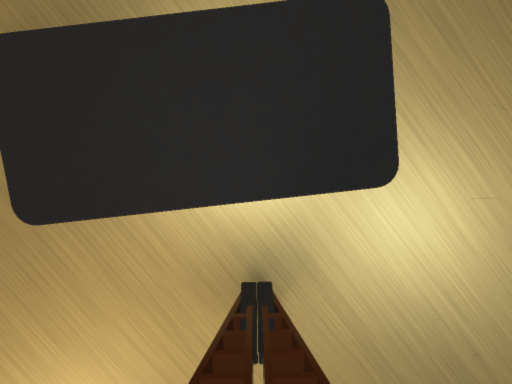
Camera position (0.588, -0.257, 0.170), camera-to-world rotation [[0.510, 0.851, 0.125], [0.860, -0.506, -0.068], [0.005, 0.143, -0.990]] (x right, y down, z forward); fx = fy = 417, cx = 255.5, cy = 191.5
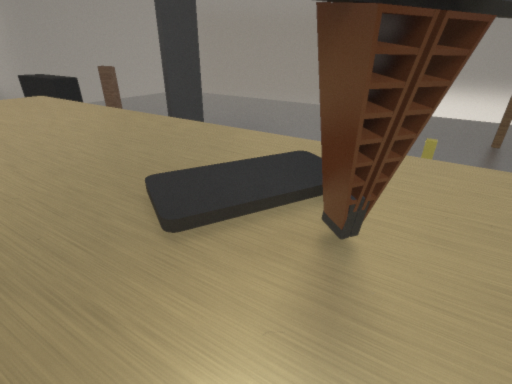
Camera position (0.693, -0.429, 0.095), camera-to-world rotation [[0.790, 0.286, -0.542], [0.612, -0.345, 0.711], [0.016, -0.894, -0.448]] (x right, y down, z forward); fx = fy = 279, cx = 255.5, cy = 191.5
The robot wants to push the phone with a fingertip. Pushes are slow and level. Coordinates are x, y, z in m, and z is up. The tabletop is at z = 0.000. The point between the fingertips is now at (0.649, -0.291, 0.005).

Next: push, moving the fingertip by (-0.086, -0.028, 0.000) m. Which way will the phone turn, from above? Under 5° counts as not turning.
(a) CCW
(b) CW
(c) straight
b

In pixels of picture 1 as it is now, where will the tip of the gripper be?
(85, 158)
